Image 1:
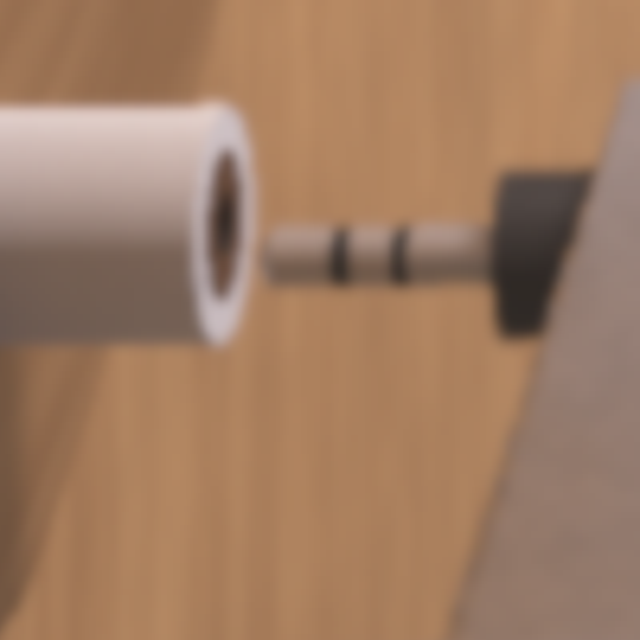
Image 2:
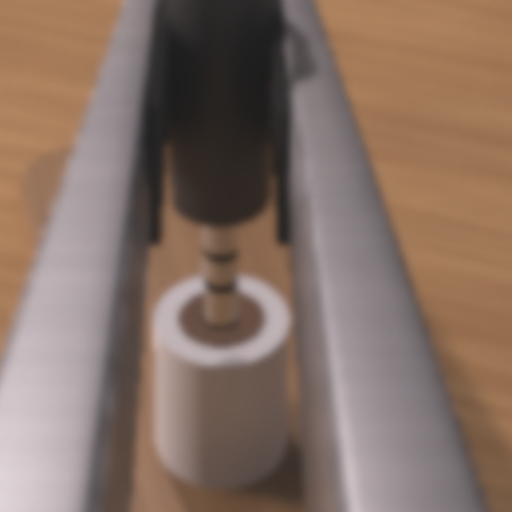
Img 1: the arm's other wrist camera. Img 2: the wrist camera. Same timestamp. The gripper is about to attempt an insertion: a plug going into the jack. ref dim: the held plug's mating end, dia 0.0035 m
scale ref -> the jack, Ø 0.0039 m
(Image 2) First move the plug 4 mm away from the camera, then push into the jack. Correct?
Yes. It's already straight, so go ahead.
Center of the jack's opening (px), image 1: [224, 224]
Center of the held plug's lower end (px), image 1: [265, 258]
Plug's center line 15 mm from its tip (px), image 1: [519, 254]
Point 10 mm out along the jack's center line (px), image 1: [389, 222]
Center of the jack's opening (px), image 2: [221, 317]
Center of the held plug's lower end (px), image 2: [221, 318]
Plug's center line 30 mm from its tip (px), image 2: [219, 49]
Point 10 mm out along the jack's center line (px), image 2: [221, 234]
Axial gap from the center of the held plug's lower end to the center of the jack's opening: 3 mm
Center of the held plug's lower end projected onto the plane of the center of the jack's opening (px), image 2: [221, 347]
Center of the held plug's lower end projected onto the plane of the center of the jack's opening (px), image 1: [207, 259]
